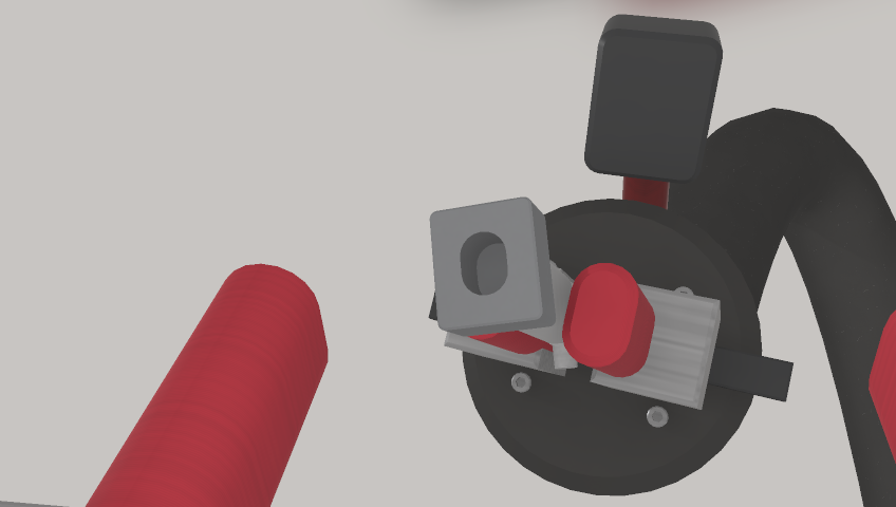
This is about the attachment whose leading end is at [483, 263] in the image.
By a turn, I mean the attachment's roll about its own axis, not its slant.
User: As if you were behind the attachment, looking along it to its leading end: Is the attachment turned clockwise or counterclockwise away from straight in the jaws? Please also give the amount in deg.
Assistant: clockwise, 19°

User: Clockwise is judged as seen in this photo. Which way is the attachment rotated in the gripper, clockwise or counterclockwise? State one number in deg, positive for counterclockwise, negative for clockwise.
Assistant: 19

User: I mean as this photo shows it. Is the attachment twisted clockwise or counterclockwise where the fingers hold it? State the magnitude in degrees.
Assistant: counterclockwise, 19°
